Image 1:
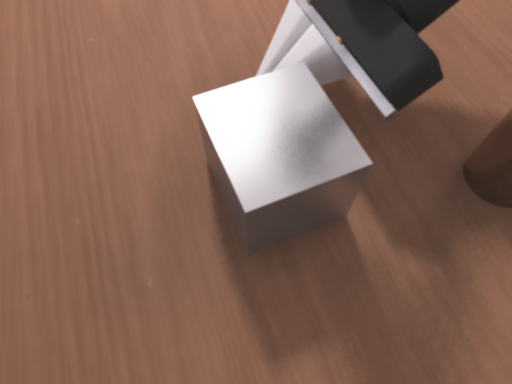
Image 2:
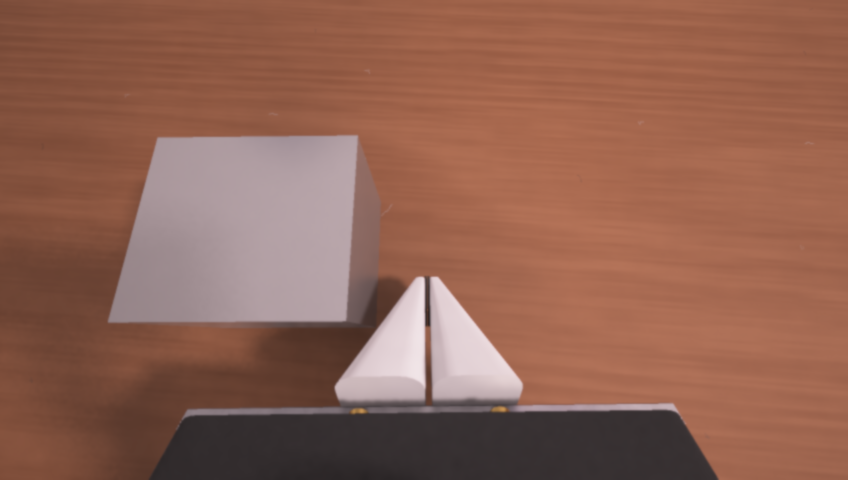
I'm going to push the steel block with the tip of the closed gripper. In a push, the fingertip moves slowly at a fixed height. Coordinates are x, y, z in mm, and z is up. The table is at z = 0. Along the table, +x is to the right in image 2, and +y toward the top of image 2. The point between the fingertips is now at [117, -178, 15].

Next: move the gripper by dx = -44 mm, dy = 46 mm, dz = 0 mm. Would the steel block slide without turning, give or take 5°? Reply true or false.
false

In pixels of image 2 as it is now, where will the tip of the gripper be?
[326, 180]
